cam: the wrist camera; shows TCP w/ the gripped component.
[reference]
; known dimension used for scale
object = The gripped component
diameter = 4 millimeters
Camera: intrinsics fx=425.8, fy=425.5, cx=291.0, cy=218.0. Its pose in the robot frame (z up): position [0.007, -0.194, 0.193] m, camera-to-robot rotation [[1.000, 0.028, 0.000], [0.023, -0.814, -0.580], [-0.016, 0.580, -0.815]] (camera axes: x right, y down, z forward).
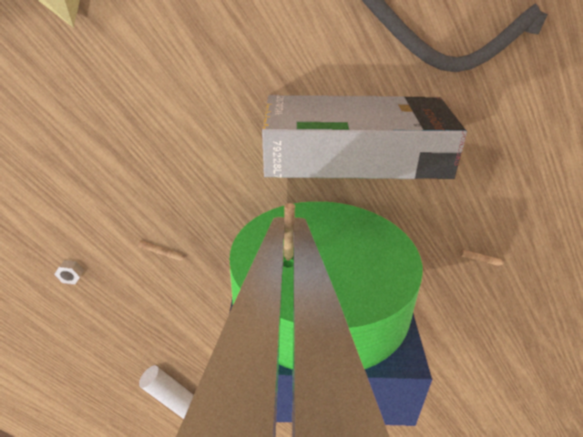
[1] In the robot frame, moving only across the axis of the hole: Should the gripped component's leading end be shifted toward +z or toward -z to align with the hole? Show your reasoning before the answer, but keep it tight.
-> Move to the right ≈ -0.2 mm, along [1.00, 0.00, -0.01]
Move further from the camera ≈ -2.5 mm, along [-0.01, 0.00, -1.00]
z: -0.2 × -0.01 + -2.5 × -1.0 = 2.5 mm
=> +z
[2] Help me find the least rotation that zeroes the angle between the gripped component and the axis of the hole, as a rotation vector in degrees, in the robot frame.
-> [0, 0, 0]
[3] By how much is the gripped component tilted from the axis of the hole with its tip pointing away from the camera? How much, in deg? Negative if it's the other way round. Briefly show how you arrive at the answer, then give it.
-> If it were straight, the gripped component would be seen about 49° from end-on
It's seen about 49° from end-on
Its back end leans 49 - 49 = 0°
=> 0
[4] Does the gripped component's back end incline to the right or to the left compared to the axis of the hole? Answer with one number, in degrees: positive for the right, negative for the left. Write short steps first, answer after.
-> Tip at (288, 258)
20 mm back along its center line: (289, 220)
If it were straight, that would be at (289, 220)
The difference has a component of 0.0 px to the left
At about 2.51 px/mm, that's 0.0 / 2.51 = 0.0 mm
Its back end leans asin(0.0 / 20) = 0° that way
=> 0
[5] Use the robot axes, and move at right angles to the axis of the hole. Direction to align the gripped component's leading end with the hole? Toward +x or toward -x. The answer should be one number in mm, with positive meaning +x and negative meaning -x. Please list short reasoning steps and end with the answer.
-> Move to the right ≈ -0.2 mm, along [1.00, 0.00, -0.01]
Move further from the camera ≈ -2.5 mm, along [-0.01, 0.00, -1.00]
x: -0.2 × 1.0 + -2.5 × -0.01 = -0.2 mm
=> -0.2
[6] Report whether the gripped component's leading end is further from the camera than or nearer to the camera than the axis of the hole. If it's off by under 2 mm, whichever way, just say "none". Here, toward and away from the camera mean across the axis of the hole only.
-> further
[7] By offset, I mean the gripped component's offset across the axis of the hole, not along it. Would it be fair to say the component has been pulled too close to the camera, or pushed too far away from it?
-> pushed
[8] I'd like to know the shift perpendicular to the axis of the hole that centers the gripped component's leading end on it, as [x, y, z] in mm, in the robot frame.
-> [-0.2, 0.0, 2.5]
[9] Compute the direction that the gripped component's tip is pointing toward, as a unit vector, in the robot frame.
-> [0.00, -1.00, 0.00]
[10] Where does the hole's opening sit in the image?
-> (287, 263)
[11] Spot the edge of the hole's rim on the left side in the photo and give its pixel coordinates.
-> (282, 263)
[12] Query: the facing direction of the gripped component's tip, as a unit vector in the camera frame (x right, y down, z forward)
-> [-0.02, 0.81, 0.58]
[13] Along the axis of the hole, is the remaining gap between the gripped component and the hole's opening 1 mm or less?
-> yes
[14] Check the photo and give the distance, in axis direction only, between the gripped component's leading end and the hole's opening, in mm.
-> 0.1 mm
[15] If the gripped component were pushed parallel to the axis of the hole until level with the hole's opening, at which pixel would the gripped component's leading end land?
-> (288, 259)
